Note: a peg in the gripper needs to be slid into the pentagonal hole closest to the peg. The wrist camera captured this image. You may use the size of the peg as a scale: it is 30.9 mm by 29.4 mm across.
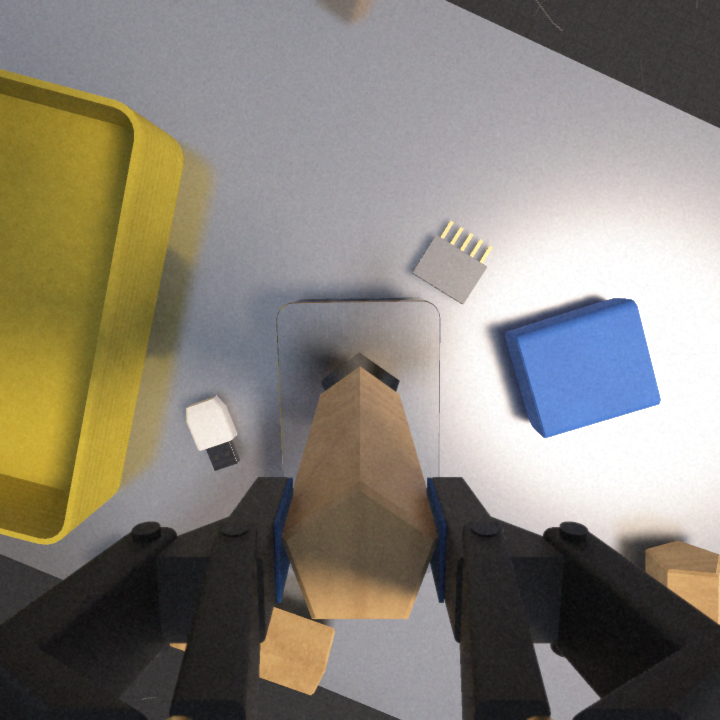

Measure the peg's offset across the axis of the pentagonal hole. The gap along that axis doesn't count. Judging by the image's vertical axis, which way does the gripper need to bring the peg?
Up
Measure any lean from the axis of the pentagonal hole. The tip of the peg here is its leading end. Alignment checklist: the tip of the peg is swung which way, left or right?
left
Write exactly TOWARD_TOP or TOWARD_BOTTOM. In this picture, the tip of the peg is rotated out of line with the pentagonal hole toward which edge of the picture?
TOWARD_TOP
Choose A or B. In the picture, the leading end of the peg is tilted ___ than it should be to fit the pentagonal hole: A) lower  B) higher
B
